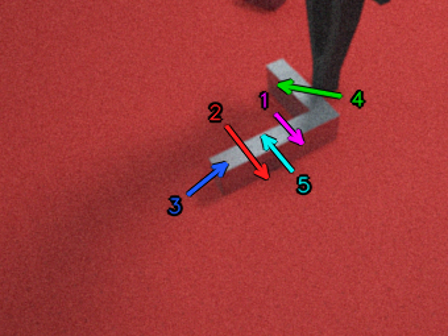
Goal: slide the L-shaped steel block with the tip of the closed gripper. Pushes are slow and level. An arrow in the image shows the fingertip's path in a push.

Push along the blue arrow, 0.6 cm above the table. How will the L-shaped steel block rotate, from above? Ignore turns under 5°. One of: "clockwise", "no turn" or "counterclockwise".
no turn
